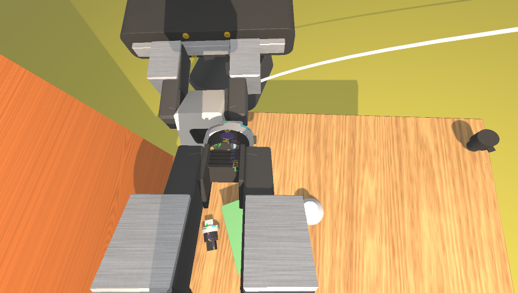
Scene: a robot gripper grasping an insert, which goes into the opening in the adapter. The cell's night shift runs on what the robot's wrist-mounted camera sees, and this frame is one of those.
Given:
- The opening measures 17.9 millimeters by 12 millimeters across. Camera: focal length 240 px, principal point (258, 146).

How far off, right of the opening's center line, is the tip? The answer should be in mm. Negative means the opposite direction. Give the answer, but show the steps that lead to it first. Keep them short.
Tip at (231, 127), opening at (203, 136)
Gap along the axis ≈ 6.0 mm
Pushed straight in, it lands at (231, 122)
Its miss has a component of 23.8 px right
Scale that way ≈ 1.42 px/mm
Offset = 23.8 / 1.42 = 16.8 mm
Final answer: 16.8
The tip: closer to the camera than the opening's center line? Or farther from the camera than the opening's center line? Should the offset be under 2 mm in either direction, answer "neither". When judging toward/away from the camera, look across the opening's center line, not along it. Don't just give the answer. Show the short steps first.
Tip at (231, 127), opening at (203, 136)
Gap along the axis ≈ 6.0 mm
Pushed straight in, it lands at (231, 122)
Its miss has a component of 20.8 px closer to the camera
Scale that way ≈ 1.18 px/mm
Offset = 20.8 / 1.18 = 17.6 mm
Final answer: Closer
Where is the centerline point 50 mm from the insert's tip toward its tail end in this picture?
(224, 173)
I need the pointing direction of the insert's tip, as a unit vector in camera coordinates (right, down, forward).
[-0.03, -0.53, 0.85]
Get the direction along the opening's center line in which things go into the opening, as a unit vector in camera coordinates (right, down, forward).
[0.00, -0.58, 0.82]
